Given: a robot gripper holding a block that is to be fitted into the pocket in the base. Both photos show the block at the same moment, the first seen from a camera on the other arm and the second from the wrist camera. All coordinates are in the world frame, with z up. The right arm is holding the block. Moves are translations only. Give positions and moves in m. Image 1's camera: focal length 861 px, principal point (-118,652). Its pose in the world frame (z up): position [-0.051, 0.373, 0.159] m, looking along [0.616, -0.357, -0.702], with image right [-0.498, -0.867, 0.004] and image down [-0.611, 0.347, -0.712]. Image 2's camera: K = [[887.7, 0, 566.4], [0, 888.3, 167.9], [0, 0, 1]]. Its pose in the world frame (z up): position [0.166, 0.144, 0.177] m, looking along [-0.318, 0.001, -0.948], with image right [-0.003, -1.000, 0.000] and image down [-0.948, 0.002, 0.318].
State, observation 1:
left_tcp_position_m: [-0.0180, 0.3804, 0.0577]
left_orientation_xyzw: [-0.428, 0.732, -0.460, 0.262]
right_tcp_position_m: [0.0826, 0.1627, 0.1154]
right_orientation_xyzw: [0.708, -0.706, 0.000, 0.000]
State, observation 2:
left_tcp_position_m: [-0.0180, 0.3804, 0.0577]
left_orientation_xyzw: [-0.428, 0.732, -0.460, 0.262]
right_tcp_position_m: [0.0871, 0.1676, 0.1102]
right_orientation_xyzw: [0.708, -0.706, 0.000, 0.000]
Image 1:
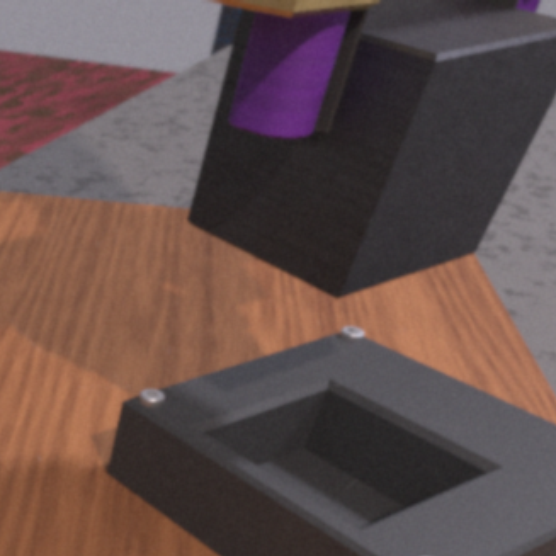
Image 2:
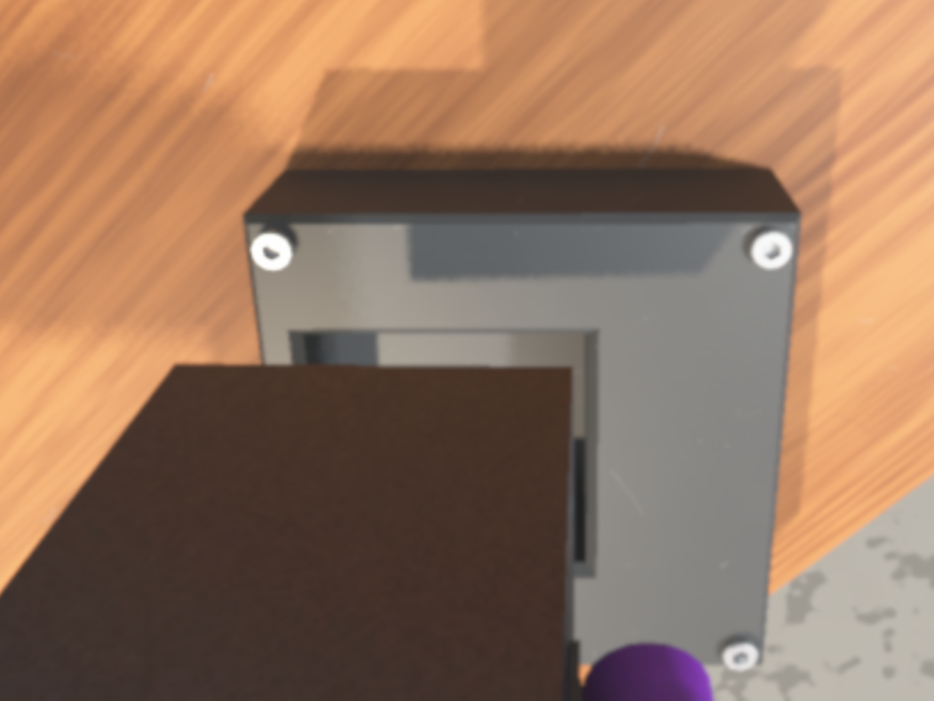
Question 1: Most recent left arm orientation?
[-0.428, 0.732, -0.460, 0.262]
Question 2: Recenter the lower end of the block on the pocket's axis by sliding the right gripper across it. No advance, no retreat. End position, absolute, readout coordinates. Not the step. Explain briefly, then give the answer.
Now at [0.0871, 0.1676, 0.1102]
Move by [-0.0248, -0.0011, 0.0000]
x: 0.0871 - 0.0248 = 0.0623
y: 0.1676 - 0.0011 = 0.1665
z: 0.1102 + 0.0000 = 0.1102
Answer: [0.0623, 0.1665, 0.1102]
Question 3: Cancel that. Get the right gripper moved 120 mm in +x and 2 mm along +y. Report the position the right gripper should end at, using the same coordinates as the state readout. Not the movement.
[0.2071, 0.1696, 0.1102]
